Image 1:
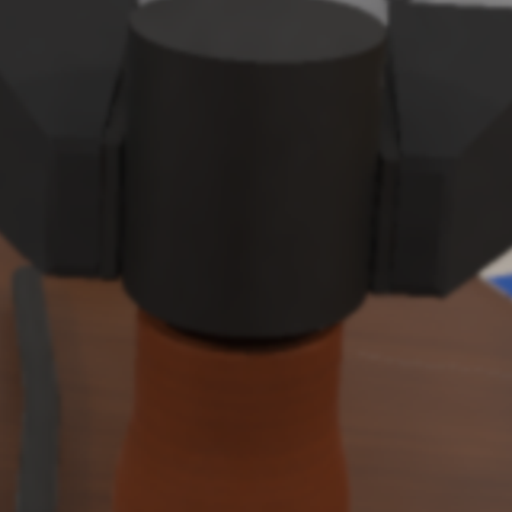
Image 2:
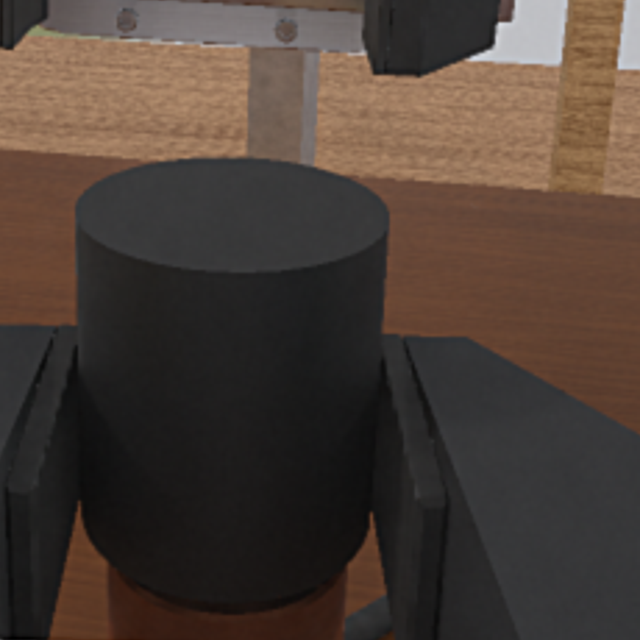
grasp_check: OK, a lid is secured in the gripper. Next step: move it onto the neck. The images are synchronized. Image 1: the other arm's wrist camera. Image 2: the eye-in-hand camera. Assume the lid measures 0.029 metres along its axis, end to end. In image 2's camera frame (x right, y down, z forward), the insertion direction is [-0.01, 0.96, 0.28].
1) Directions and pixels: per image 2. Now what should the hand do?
It's lined up and straight, so push it straight on.
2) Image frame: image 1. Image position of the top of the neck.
(241, 309)
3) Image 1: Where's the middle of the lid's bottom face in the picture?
(244, 284)
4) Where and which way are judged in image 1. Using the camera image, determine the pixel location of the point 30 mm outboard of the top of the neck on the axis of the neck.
(254, 44)
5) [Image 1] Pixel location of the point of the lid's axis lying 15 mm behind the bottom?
(251, 154)
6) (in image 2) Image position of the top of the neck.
(227, 532)
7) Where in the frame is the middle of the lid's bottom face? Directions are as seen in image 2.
(225, 505)
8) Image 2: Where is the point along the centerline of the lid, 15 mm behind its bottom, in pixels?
(228, 359)
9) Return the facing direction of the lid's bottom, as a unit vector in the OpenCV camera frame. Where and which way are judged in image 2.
[-0.01, 0.96, 0.28]
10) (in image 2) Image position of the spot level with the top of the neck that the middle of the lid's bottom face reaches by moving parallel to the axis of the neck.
(224, 532)
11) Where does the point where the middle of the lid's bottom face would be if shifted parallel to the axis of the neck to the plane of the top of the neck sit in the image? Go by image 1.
(243, 309)
